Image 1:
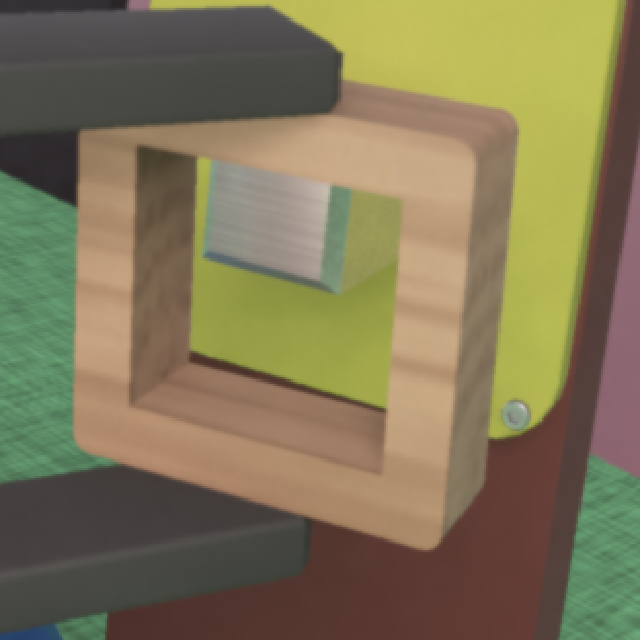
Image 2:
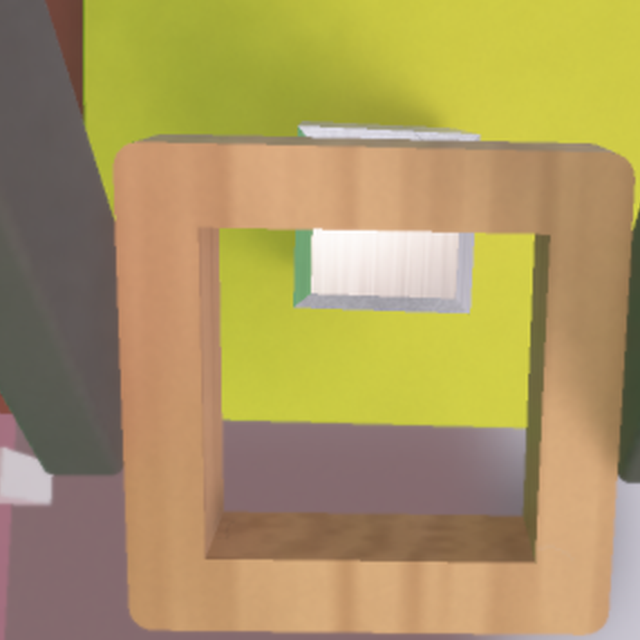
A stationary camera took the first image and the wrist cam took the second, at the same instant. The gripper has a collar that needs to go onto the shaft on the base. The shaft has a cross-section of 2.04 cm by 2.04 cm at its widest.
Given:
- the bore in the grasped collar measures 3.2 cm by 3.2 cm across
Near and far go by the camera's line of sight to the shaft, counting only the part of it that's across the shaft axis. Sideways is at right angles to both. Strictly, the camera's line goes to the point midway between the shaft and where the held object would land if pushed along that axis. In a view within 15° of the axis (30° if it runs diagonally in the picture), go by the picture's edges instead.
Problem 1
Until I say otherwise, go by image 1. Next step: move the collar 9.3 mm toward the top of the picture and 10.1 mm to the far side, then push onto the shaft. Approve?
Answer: No. Swing the collar's back end 3° toward the top of the picture, pivoting on its leading end. Then make that move, and guide it straight on.
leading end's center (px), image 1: (313, 268)
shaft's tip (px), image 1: (269, 205)
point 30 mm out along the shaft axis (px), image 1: (142, 264)
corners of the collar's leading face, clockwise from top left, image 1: (146, 43), (521, 111), (483, 498), (134, 403)
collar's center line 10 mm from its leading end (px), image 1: (275, 296)
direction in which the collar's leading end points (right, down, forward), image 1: [0.39, -0.23, 0.89]
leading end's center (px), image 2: (375, 368)
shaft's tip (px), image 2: (386, 223)
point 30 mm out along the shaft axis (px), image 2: (401, 254)
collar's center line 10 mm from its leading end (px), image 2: (373, 391)
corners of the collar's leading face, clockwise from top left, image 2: (141, 133), (612, 143), (588, 581), (155, 576)
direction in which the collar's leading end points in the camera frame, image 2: [-0.03, -0.25, 0.97]
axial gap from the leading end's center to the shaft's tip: 14.3 mm
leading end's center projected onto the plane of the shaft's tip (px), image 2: (370, 343)
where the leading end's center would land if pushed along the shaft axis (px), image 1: (364, 239)
